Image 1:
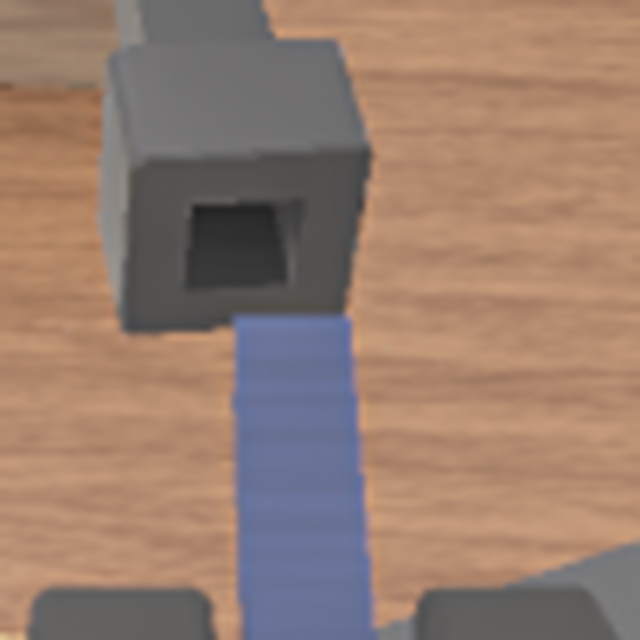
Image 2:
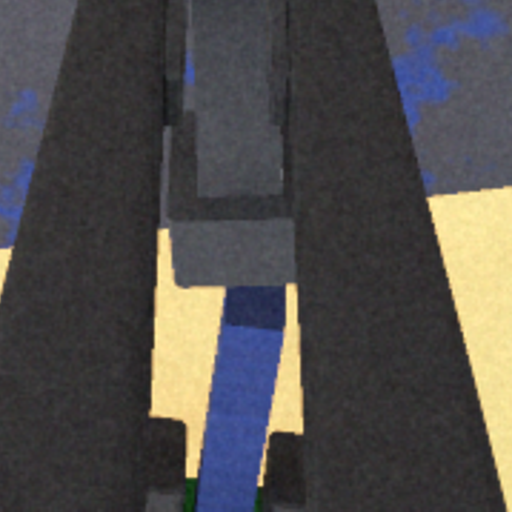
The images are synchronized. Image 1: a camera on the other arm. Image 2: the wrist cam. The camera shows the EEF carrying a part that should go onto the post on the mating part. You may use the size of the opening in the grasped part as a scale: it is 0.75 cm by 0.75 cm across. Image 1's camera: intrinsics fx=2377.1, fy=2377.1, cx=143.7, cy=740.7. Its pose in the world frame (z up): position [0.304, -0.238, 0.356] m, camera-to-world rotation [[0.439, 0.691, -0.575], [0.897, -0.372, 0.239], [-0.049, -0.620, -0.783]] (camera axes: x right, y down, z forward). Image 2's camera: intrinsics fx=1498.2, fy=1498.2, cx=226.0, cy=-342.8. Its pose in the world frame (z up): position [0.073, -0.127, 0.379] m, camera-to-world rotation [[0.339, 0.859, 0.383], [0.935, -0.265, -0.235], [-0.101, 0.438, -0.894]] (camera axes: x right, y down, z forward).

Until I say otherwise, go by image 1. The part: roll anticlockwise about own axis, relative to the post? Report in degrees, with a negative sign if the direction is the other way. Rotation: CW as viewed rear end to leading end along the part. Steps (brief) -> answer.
Across its leading end, its midline runs from (124, 253) to (360, 239)
Matched to the post, that would run from (124, 258) to (361, 234)
So it's rolled about 3° anticlockwise
Final answer: 3

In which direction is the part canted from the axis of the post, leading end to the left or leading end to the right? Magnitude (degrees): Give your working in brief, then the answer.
Leading end at (243, 246)
20 mm back along its center line: (194, 50)
If it were straight, that would be at (235, 61)
The difference has a component of 40.6 px to the left
At about 14.16 px/mm, that's 40.6 / 14.16 = 2.9 mm
Its rear end leans asin(2.9 / 20) = 8° that way, so its leading end points to the right
Final answer: right, 8°

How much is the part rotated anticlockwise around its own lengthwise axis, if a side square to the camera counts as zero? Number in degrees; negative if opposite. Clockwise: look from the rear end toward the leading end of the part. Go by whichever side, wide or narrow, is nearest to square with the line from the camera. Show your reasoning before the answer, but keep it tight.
Across its leading end, its midline runs from (124, 253) to (360, 239)
Square to the camera, that would run from (127, 277) to (360, 214)
So it's rolled about 16° anticlockwise
Final answer: 16

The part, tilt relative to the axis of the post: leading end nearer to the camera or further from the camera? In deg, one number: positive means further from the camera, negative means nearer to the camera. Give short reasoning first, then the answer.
Leading end at (243, 246)
20 mm back along its center line: (194, 50)
If it were straight, that would be at (235, 61)
The difference has a component of 15.9 px nearer to the camera
At about 11.98 px/mm, that's 15.9 / 11.98 = 1.3 mm
Its rear end leans asin(1.3 / 20) = 4° that way, so its leading end points further from the camera
Final answer: 4
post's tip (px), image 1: (290, 359)
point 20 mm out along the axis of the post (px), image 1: (278, 158)
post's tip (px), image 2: (255, 302)
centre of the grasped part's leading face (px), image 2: (244, 229)
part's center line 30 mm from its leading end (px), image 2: (232, 32)
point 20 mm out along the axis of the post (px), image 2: (276, 177)
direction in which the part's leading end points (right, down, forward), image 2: [0.05, 0.87, 0.49]
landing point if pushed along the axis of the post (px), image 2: (233, 297)
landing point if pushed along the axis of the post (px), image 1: (247, 363)
